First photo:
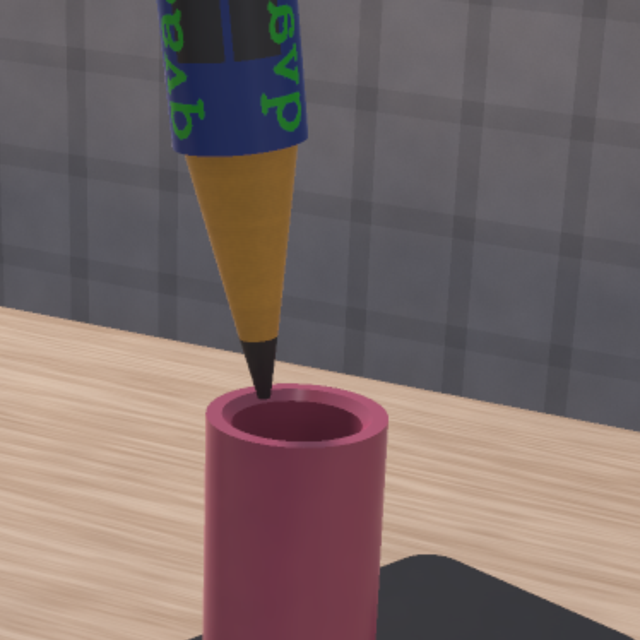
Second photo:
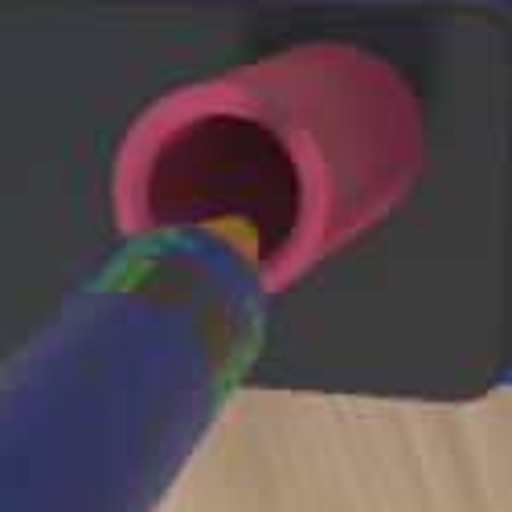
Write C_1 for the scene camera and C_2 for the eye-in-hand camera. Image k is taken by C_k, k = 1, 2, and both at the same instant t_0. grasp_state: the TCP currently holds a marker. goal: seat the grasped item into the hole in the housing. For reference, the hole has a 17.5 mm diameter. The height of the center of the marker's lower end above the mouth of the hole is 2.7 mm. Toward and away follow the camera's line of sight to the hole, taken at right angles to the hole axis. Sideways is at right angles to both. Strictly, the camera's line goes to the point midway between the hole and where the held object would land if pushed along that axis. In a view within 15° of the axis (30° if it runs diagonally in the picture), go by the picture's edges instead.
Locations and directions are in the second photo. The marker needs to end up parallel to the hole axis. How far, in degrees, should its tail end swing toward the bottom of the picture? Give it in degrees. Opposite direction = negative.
-7
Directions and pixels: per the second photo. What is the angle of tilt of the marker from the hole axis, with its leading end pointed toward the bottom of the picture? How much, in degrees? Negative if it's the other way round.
-7
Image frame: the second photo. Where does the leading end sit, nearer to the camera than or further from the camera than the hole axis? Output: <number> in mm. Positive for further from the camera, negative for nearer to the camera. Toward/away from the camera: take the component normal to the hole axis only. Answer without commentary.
-2
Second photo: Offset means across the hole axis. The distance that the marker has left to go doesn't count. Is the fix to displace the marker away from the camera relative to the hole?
Yes
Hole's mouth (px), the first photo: (297, 414)
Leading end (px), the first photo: (264, 397)
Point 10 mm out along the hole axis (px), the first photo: (299, 342)
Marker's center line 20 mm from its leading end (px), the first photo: (250, 247)
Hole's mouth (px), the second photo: (219, 194)
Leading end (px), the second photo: (249, 219)
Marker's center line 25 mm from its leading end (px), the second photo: (198, 284)
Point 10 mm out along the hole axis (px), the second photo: (193, 208)
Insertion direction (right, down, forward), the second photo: [0.35, -0.17, 0.92]
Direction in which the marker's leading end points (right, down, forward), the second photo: [0.28, -0.27, 0.92]
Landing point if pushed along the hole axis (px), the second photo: (256, 215)
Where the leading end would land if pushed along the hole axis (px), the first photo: (263, 416)
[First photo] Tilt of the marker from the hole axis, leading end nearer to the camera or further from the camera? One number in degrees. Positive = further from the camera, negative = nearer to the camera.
-1
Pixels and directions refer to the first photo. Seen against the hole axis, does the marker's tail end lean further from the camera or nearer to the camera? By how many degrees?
Further, 1 degree
